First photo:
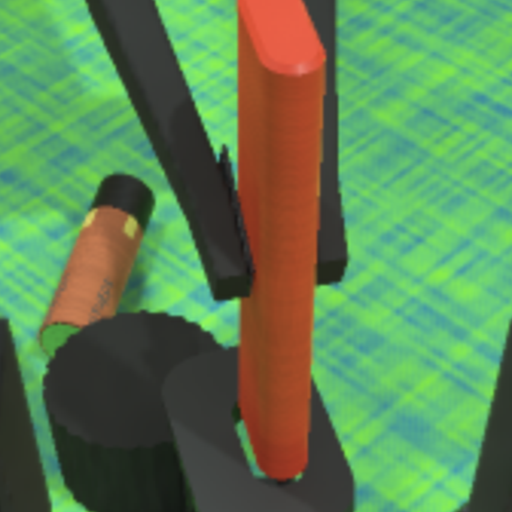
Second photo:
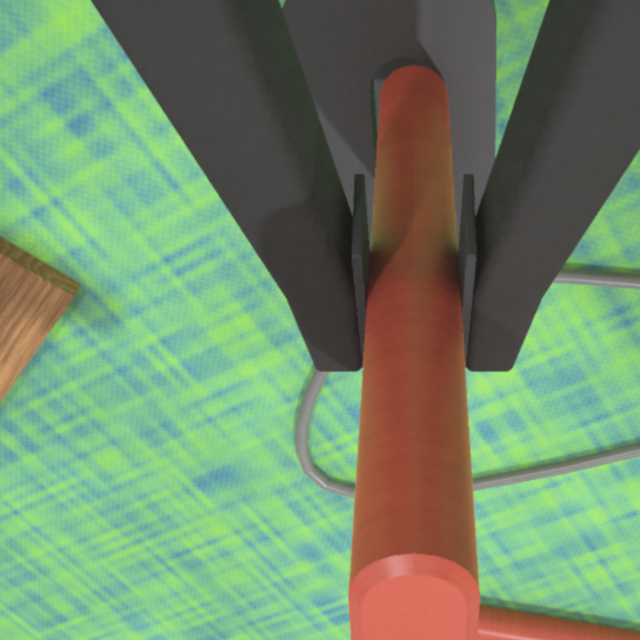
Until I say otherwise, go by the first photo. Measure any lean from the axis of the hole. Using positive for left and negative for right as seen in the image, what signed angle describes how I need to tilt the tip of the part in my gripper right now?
-3°

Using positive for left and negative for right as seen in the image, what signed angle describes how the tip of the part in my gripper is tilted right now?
3°

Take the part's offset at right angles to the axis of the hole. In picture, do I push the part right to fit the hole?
No

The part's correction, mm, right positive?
-1.1 mm

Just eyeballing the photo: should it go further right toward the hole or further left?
It should go further left.

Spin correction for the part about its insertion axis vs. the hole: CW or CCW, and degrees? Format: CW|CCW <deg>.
CCW 2
